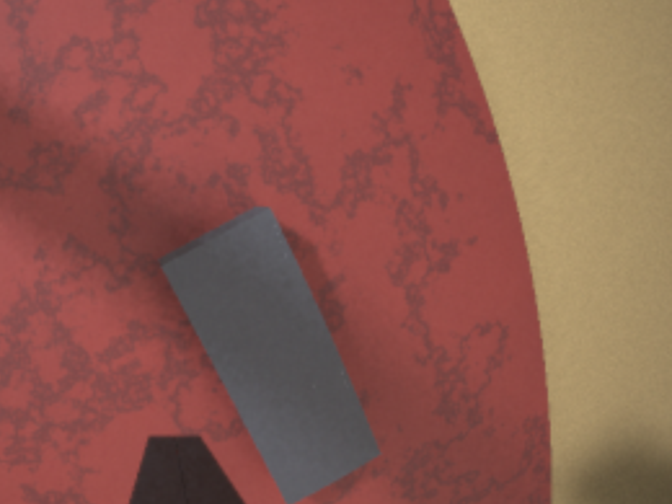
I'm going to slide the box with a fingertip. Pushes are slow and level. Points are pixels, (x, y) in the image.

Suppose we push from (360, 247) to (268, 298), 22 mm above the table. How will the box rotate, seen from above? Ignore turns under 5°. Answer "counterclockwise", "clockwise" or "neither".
counterclockwise
